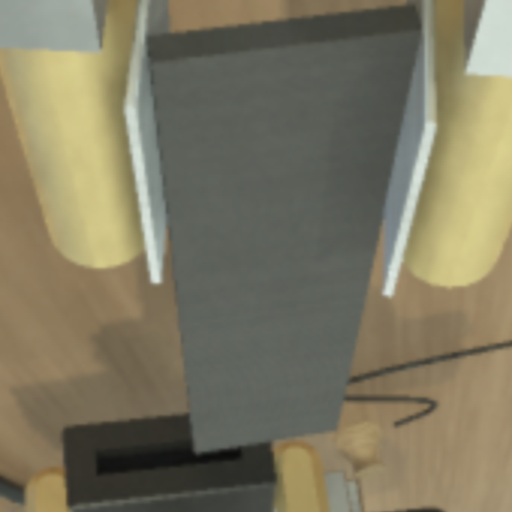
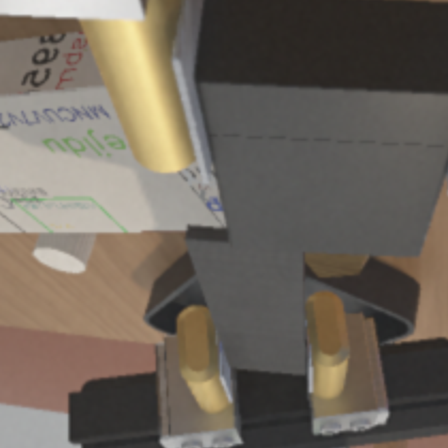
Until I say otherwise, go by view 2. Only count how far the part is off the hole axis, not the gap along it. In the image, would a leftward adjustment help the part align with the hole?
No
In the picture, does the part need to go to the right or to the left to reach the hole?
It needs to go to the right.
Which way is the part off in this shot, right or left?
It's off to the left.
